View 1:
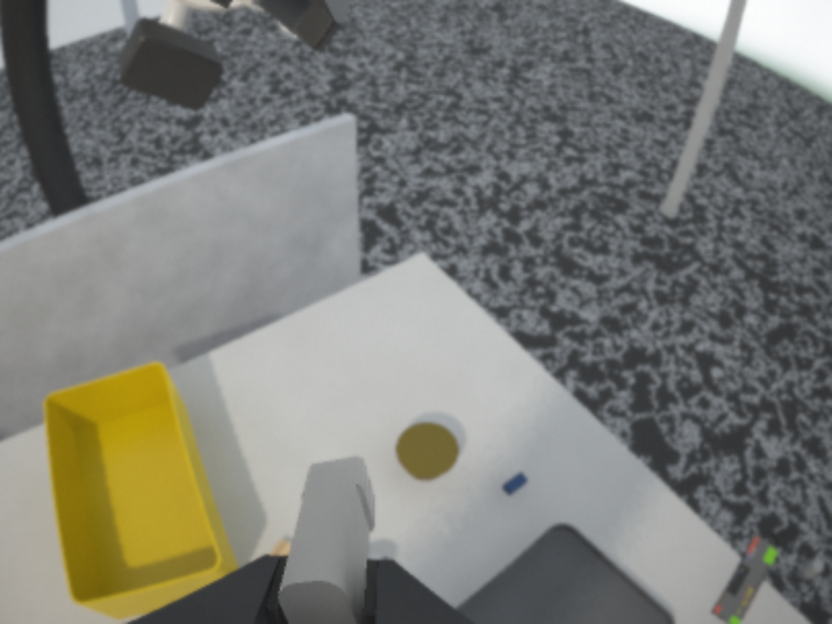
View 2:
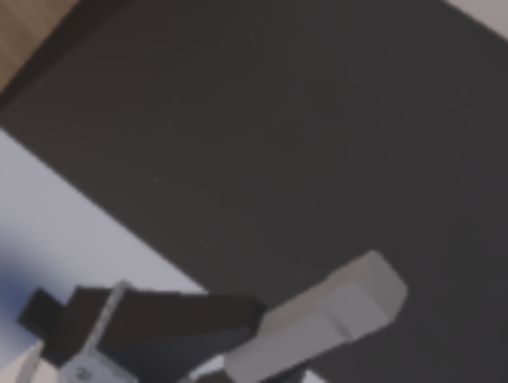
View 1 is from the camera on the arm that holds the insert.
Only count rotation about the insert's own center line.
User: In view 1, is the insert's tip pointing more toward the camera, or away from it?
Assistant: Away
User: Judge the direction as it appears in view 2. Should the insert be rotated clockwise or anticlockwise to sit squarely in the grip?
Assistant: Anticlockwise
